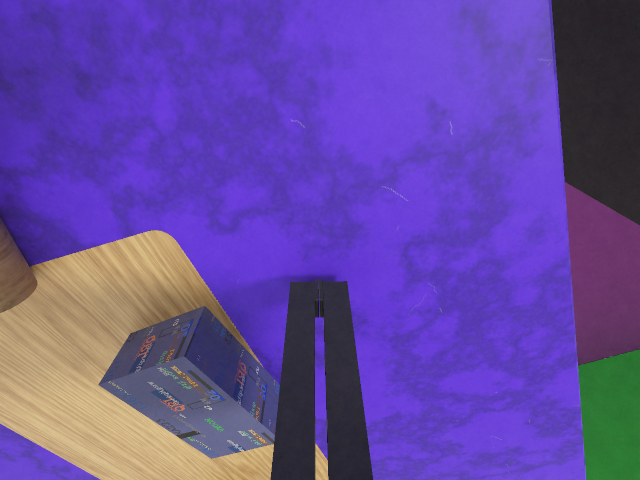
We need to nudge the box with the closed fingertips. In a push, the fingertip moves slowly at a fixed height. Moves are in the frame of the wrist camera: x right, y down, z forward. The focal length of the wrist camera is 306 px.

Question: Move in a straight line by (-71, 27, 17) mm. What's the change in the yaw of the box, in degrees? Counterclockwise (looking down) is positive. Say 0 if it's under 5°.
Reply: 25
